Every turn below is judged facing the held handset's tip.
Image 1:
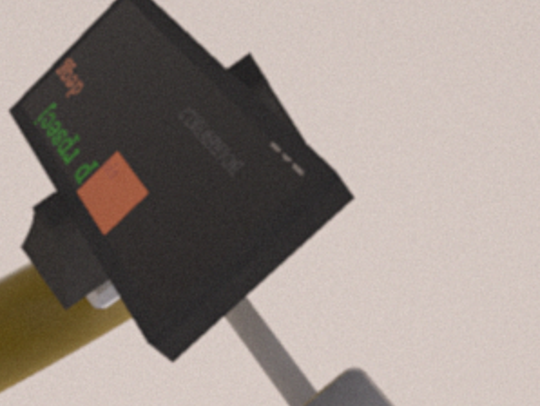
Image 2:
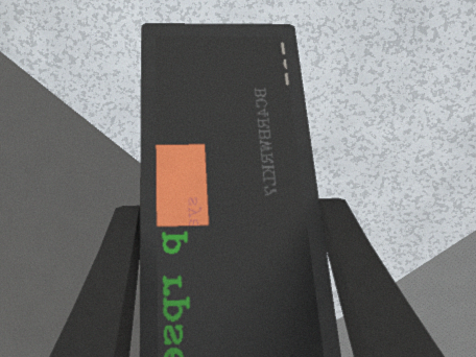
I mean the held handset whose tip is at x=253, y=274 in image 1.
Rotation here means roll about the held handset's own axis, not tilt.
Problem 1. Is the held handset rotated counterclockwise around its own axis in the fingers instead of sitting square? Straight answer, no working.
yes
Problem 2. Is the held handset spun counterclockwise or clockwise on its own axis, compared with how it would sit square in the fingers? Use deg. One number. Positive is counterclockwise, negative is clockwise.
10
